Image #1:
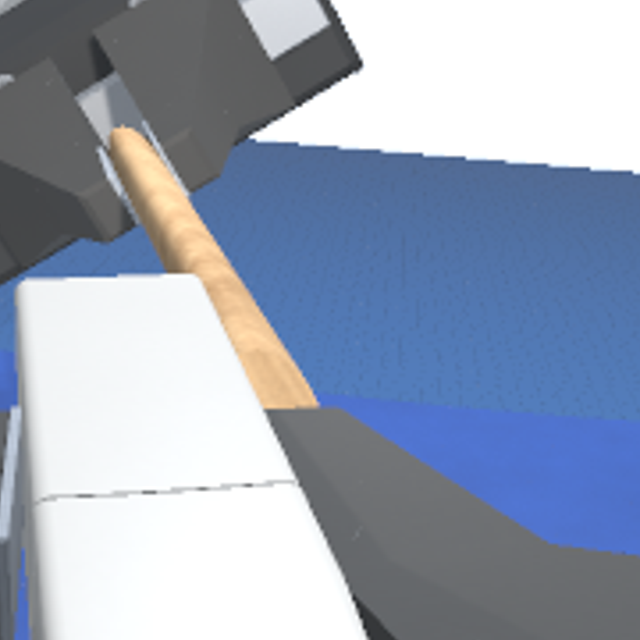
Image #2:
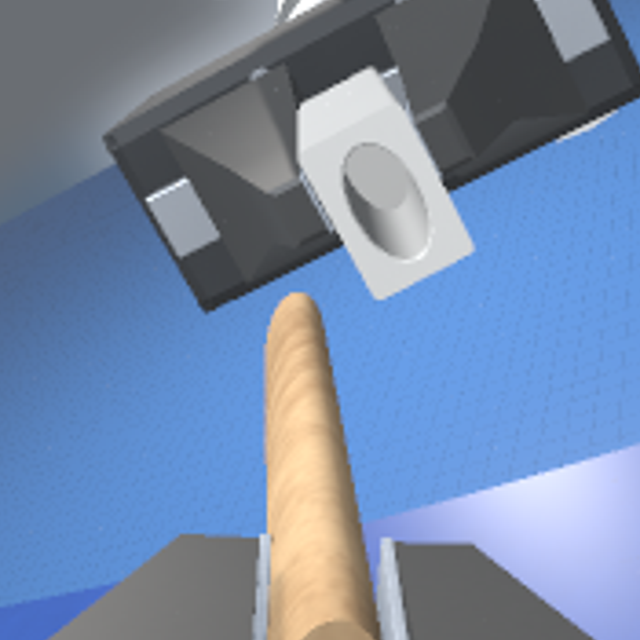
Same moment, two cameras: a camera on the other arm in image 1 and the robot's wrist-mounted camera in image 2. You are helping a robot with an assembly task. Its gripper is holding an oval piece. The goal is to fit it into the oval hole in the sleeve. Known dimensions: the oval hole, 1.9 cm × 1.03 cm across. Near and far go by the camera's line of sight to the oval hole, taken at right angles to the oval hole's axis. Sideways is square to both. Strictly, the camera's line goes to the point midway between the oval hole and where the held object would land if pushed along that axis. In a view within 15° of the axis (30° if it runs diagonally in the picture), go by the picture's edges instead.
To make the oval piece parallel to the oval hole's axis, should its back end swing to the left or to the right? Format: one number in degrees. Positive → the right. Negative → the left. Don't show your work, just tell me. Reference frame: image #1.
2
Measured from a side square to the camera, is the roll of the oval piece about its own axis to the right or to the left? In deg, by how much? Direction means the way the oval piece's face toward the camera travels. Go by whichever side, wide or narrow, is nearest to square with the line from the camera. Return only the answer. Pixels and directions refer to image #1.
3° left
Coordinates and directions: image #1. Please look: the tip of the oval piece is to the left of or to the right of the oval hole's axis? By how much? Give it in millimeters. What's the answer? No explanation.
16.1 mm right
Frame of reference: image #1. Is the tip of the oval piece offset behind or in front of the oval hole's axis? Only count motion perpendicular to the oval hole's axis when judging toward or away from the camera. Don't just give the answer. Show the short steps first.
Image #1: tip at (277, 405), oval hole at (108, 401)
Image #2: tip at (295, 350), oval hole at (387, 203)
Let g be the gap along the axis, d the offset away from image #1's camera, and s the offset to the right in image #1
s ≈ 16.1 mm
In image #1 it looks -4.8 mm out along the axis: 0.5 g - 0.86 d + 0.13 s = -4.8
In image #2 it looks 15.0 mm out along the axis: 0.23 g + 0.95 d - 0.2 s = 15.0
Solving: g = 13.6 mm, d = 15.9 mm
So: Behind
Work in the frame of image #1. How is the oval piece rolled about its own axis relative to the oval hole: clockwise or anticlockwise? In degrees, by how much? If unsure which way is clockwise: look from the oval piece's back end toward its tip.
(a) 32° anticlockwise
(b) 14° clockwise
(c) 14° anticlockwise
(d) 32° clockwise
d
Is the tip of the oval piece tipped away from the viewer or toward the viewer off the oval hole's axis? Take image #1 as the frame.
Away
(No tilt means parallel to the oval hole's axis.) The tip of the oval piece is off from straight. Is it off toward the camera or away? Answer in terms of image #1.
away
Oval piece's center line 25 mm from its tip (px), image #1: (222, 310)
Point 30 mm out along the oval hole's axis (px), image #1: (81, 279)
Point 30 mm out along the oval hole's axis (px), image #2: (406, 257)
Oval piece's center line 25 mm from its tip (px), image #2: (301, 413)
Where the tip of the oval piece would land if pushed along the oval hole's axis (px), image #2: (295, 320)
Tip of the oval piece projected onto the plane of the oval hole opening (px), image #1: (309, 468)
